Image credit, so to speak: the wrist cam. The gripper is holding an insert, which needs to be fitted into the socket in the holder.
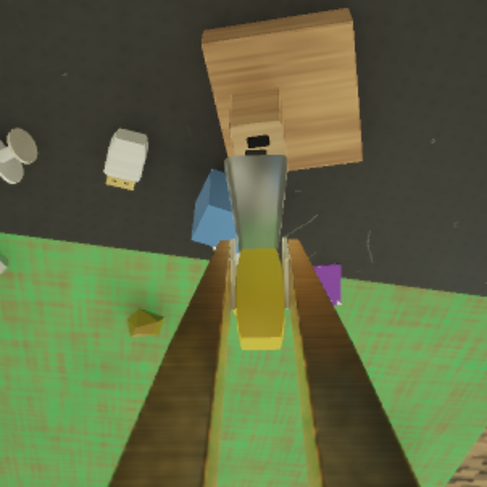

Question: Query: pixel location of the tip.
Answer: [256, 154]
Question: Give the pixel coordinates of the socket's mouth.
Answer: [258, 141]
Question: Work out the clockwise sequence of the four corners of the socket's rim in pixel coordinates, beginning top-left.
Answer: [245, 137], [268, 134], [270, 145], [248, 148]
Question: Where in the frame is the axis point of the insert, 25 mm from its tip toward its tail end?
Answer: [257, 199]
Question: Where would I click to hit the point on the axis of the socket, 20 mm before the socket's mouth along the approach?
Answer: [258, 170]
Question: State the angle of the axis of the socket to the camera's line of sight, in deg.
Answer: 35
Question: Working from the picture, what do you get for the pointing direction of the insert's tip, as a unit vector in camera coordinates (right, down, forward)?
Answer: [-0.02, -0.66, 0.76]
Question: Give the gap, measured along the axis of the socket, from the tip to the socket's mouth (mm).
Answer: 18
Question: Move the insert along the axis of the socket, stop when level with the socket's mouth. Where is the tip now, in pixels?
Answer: [255, 128]
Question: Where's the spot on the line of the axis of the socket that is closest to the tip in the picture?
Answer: [258, 167]
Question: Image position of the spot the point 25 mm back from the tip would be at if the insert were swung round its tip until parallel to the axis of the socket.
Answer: [256, 195]
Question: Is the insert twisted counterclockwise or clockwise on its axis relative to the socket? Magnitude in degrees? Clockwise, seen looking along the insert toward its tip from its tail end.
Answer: 8° clockwise
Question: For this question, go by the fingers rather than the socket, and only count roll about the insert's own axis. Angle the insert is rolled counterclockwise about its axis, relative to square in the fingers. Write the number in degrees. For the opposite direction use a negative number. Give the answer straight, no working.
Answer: 0
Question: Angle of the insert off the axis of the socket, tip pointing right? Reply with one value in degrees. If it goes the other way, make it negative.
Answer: -1
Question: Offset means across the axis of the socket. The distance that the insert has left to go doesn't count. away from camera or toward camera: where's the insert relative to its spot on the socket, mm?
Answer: toward camera, 7 mm
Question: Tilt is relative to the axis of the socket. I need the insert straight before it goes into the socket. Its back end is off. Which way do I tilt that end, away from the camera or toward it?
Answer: Toward the camera.
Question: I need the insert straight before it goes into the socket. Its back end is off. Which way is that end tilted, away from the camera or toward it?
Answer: Away from the camera.
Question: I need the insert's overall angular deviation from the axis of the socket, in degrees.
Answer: 5
